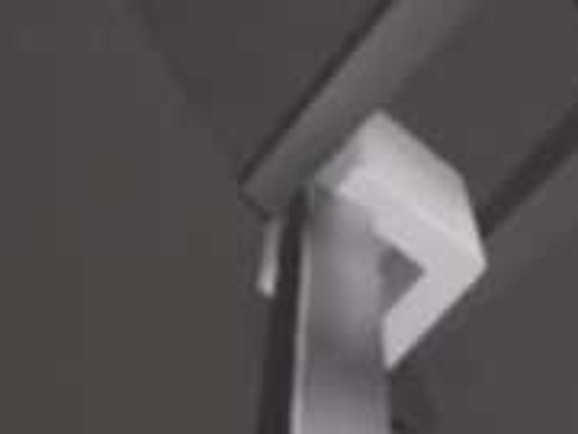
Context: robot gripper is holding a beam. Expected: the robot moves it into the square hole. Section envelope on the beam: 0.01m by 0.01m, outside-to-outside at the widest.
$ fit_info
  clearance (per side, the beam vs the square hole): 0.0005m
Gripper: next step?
Roll the beam 11.9 degrees clockwise, as seen from its tail end. Move the beam 6.0 mm right and 8.6 mm away from the camera. Then guide it straight in.
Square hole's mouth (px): (371, 276)
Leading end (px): (326, 228)
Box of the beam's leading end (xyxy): [276, 179, 377, 274]
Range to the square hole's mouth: 15.6 cm
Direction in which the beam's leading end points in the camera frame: [0.00, -0.53, 0.85]
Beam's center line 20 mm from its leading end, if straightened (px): (324, 293)
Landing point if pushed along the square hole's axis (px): (326, 219)
